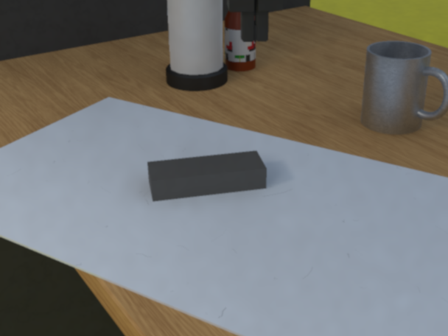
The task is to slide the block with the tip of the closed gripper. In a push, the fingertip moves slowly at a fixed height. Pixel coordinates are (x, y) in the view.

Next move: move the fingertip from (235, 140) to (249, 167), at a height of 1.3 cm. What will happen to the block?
It slides, and turns clockwise by about 20° (seen from above).
